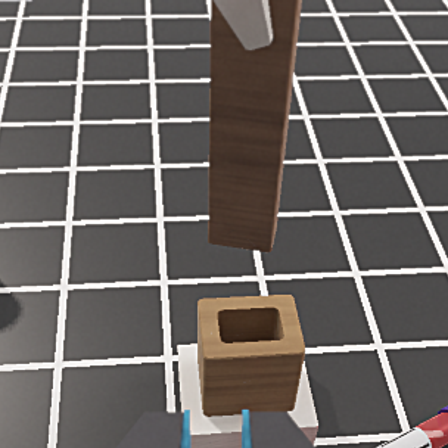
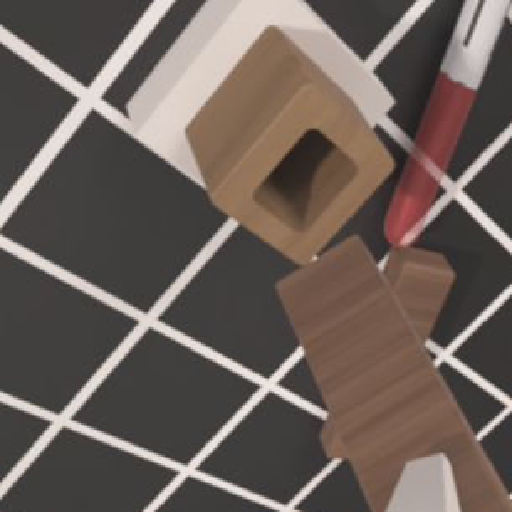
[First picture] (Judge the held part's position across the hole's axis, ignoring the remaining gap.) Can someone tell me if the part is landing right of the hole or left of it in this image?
It's landing left of it.
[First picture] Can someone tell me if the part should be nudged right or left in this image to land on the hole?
It should be nudged right.
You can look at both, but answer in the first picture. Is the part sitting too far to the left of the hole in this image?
Yes
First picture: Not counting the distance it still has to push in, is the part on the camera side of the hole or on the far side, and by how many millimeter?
On the far side, 1.7 mm.
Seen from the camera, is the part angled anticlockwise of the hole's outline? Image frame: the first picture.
No
